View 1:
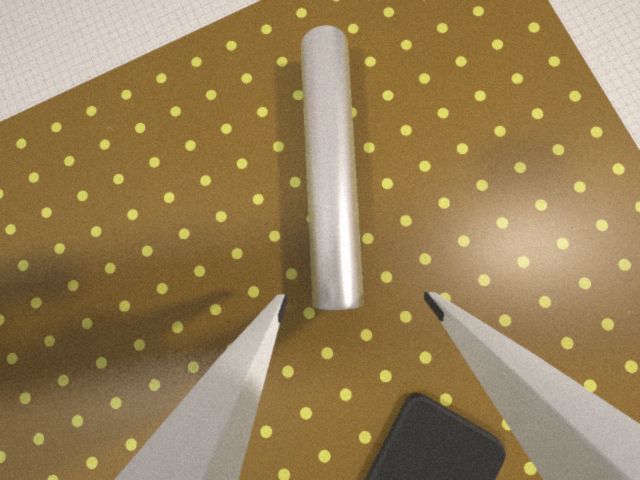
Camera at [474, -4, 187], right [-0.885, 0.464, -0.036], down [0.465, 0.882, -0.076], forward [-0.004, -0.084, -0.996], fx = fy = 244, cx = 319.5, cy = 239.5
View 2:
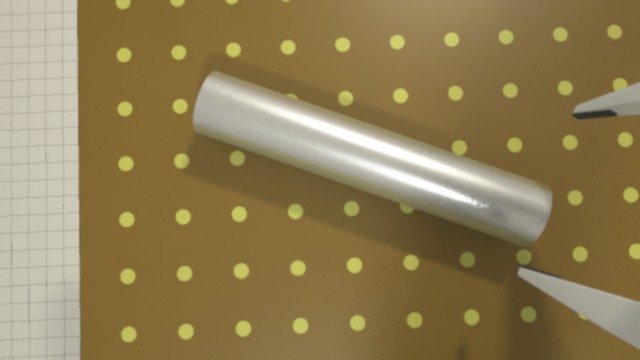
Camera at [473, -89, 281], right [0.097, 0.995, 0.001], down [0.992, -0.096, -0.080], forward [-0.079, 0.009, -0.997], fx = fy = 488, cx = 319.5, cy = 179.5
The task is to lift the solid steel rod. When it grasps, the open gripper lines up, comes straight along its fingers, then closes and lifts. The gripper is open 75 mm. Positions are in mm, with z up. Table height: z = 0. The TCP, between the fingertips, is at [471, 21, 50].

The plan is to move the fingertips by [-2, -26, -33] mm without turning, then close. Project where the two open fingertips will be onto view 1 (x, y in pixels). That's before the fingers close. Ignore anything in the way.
[281, 255] and [389, 253]

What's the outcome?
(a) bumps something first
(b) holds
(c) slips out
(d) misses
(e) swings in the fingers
e
